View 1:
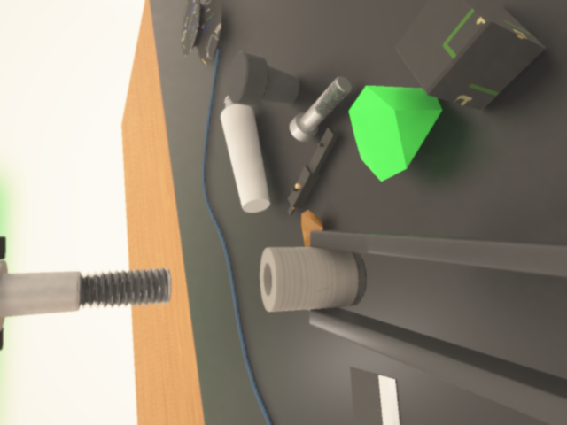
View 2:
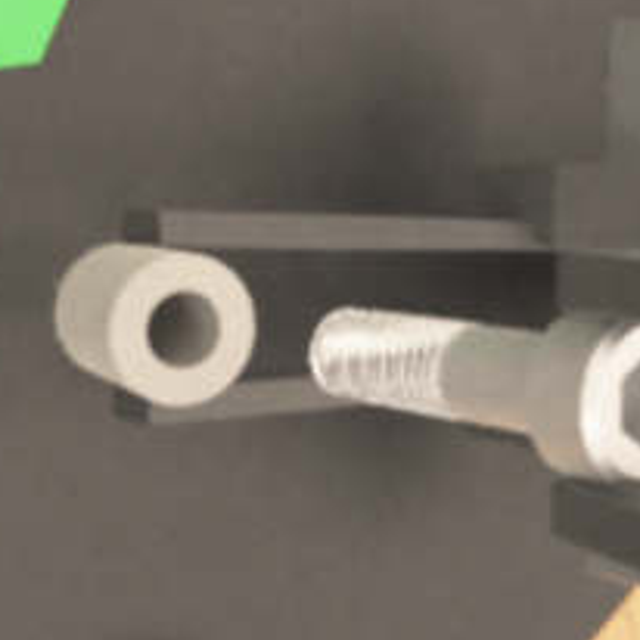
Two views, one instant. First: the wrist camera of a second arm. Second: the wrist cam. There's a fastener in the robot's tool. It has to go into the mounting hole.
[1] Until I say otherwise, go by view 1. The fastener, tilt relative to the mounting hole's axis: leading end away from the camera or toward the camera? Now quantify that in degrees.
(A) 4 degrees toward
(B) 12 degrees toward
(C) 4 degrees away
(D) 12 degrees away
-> D
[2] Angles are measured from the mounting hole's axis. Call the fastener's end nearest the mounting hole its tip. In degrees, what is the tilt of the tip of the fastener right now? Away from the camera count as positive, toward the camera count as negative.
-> +12°
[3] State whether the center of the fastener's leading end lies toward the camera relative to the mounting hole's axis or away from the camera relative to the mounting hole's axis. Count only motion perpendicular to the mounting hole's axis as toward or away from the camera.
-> toward
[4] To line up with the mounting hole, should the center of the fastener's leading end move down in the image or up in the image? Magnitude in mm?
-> up, 1 mm
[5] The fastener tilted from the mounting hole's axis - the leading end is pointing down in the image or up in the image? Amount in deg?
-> up, 1 degree
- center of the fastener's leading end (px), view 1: (167, 285)
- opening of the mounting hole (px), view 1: (267, 279)
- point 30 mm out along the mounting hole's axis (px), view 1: (167, 283)
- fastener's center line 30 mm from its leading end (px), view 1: (35, 293)
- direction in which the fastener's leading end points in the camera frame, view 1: [0.88, 0.03, 0.48]
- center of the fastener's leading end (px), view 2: (342, 351)
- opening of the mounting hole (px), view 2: (184, 329)
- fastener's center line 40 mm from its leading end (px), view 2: (615, 396)
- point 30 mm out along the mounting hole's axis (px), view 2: (278, 359)
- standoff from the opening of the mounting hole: 30 mm
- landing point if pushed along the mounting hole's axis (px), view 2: (241, 323)
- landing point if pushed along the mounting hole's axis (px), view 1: (274, 281)
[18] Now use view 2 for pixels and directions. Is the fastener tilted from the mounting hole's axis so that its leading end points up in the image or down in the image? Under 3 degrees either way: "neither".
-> down
